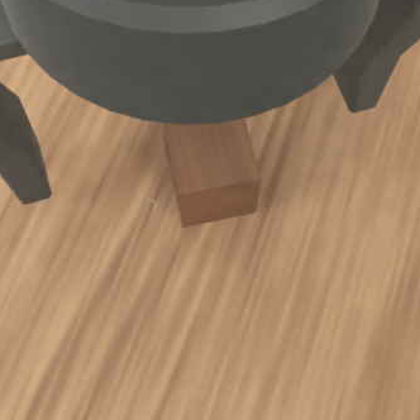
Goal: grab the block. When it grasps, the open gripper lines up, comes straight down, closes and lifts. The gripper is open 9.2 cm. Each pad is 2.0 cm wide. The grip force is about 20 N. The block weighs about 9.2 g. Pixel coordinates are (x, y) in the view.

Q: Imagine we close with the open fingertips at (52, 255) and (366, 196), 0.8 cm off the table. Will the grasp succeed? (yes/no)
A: yes
